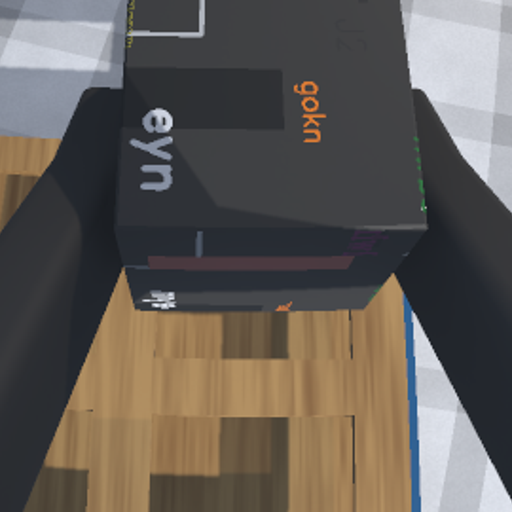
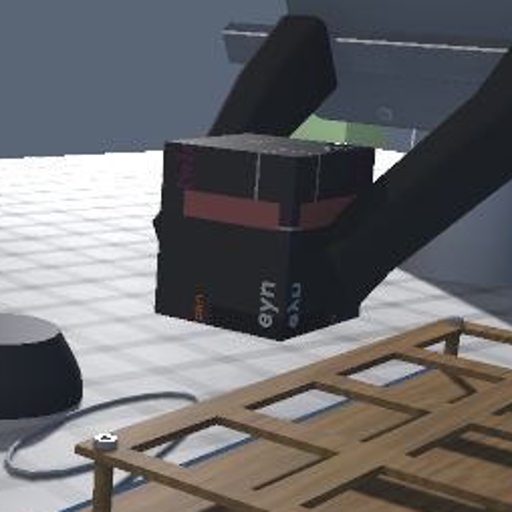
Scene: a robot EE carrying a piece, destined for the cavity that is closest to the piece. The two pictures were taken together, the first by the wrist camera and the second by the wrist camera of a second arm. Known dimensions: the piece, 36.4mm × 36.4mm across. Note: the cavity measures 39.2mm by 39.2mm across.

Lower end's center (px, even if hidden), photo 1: (248, 206)
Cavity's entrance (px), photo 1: (254, 266)
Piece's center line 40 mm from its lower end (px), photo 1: (267, 99)
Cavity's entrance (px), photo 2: (235, 450)
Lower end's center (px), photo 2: (257, 315)
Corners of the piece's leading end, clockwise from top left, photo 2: (156, 313), (236, 293), (356, 317), (280, 341)
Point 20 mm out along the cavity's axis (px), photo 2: (241, 376)
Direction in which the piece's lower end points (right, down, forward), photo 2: [-0.04, 0.96, 0.26]
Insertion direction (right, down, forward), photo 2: [-0.04, 0.96, 0.27]
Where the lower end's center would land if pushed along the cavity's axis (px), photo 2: (245, 453)
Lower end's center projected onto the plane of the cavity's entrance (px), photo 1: (239, 266)

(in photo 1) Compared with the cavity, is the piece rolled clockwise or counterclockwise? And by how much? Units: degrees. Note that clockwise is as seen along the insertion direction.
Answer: Counterclockwise, 1.1°

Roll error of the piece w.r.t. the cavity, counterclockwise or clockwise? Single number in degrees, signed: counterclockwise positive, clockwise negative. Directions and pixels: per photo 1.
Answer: 1.1

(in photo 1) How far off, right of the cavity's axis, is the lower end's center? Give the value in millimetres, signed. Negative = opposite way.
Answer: -3.0

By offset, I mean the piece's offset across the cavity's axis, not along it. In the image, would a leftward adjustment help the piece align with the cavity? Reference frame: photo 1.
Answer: No
